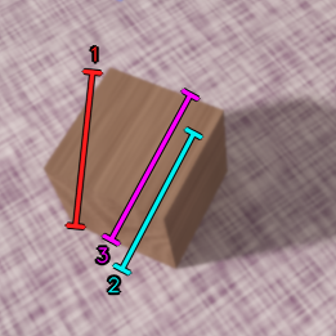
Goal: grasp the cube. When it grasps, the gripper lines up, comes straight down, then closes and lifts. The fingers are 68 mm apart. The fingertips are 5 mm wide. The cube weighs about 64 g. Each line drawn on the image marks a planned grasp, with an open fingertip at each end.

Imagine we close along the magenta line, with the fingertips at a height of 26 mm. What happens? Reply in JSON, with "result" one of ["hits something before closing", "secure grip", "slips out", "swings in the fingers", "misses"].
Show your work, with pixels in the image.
Open fingertips: (111, 239) and (190, 94)
Way in: clear.
The fingers overlap it by 22 mm from their tips.
Width at the pads: 46 mm
Once gripped, the pads press on it head-on.
Weight: about 64 g
Center of mass: (143, 169), 3 mm horizontally from the middle of where it's gripped
The pads can hold that.
Answer: {"result": "secure grip"}
